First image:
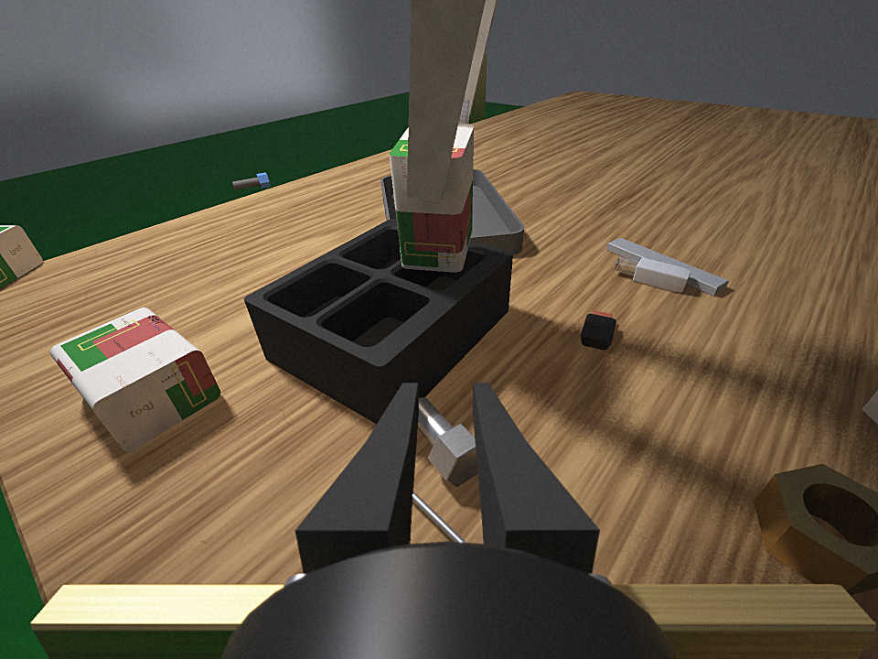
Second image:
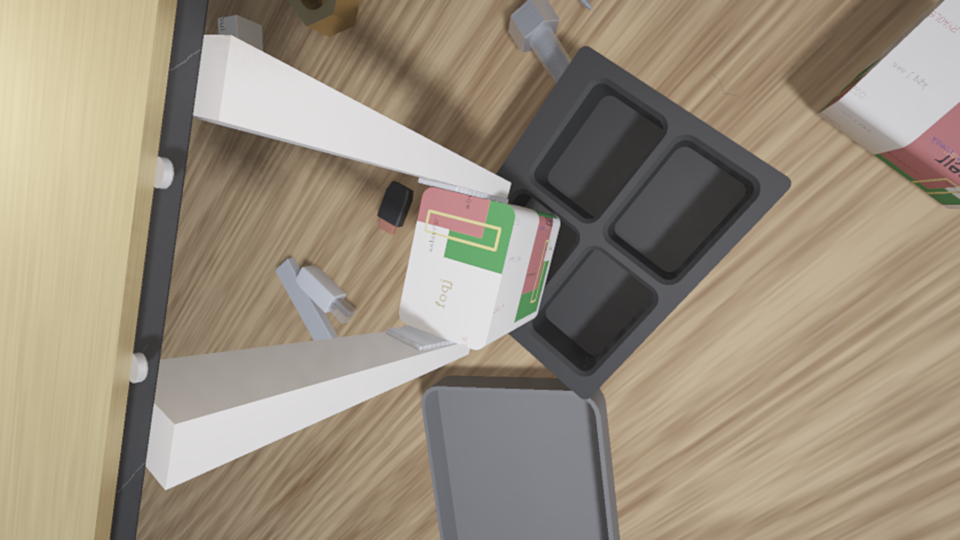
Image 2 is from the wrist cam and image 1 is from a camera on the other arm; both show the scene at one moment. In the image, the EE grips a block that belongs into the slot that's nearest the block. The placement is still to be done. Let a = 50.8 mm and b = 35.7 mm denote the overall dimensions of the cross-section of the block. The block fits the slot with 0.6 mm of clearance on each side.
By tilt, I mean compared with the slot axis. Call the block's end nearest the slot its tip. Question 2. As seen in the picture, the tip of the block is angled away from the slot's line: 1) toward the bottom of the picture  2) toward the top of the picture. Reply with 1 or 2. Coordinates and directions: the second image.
1
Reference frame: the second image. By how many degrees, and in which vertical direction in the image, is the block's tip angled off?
4° down
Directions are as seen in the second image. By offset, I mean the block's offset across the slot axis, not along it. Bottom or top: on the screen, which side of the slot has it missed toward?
bottom
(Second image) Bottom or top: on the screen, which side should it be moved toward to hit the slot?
top
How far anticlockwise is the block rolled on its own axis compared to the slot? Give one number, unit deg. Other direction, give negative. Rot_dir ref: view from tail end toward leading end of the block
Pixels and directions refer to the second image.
+24
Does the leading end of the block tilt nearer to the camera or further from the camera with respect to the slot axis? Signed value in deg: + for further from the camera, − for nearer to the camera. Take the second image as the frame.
+2
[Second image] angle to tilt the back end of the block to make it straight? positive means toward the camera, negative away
-2°
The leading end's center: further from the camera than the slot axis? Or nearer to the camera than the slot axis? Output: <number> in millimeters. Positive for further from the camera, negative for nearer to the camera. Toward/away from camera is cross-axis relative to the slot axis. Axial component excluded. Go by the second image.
0.0
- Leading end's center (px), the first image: (438, 247)
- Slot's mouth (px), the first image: (440, 262)
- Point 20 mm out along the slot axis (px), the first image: (439, 232)
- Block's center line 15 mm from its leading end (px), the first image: (437, 225)
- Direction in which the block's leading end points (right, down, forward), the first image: [0.04, 0.75, 0.67]
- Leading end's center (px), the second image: (512, 259)
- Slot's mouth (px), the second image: (518, 254)
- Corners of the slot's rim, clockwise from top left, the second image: (520, 189), (580, 236), (516, 316), (463, 270)
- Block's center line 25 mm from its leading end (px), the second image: (493, 262)
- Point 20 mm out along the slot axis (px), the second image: (503, 258)
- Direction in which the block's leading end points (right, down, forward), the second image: [0.39, -0.06, 0.92]
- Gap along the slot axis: 9.7 mm
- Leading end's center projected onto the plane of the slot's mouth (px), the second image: (519, 257)
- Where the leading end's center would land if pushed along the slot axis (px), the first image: (439, 261)
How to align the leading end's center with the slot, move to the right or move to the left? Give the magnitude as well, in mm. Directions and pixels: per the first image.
Right, 0.7 mm
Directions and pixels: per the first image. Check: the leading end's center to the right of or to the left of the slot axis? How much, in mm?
Left, 0.7 mm
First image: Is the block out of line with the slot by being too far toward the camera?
No
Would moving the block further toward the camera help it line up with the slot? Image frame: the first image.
Yes
